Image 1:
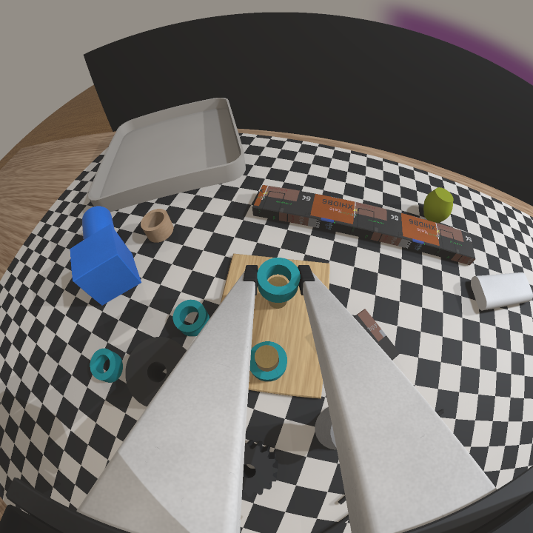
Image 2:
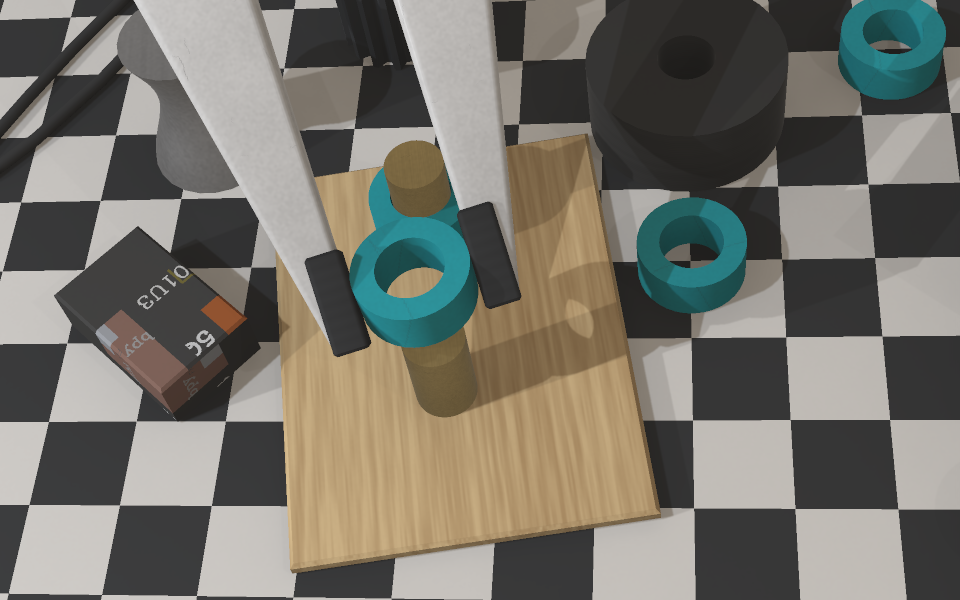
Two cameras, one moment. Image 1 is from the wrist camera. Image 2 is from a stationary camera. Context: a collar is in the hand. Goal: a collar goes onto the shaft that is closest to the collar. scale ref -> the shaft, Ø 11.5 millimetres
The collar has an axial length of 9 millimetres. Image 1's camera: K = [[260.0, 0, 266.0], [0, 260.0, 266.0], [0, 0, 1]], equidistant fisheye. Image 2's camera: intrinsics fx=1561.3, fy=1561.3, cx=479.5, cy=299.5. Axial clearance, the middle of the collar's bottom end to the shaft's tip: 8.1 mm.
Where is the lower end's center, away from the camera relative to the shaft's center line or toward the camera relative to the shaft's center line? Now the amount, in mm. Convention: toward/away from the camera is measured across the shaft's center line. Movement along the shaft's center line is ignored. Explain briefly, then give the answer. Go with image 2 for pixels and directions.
Image 2: lower end at (419, 296), shaft at (432, 338)
Image 1: lower end at (277, 284), shaft at (277, 285)
Let g be the gap along the axis, d the offset away from image 2's camera, and s the offset to the right in image 2
s ≈ -0.3 mm
In image 2 it looks 7.5 mm out along the axis: 0.54 g + 0.84 d = 7.5
In image 1 it looks 0.5 mm out along the axis: 0.47 g - 0.88 d + 0.01 s = 0.5
Solving: g = 8.1 mm, d = 3.7 mm
Final answer: Away, 3.7 mm
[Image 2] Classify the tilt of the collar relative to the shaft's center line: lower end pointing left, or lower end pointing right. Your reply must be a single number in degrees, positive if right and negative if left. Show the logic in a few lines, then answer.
Lower end at (419, 296)
10 mm back along its center line: (408, 265)
If it were straight, that would be at (411, 264)
The difference has a component of 2.6 px left
At about 6.03 px/mm, that's 2.6 / 6.03 = 0.4 mm
Its top leans asin(0.4 / 10) = 2° that way, so its lower end points right
Final answer: 2
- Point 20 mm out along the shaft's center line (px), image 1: (277, 265)
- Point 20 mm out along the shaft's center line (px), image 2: (415, 275)
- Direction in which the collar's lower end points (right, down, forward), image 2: [0.16, 0.53, 0.84]
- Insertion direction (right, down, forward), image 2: [0.11, 0.54, 0.83]
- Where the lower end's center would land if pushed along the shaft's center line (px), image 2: (426, 321)
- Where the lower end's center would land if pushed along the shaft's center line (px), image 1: (278, 291)
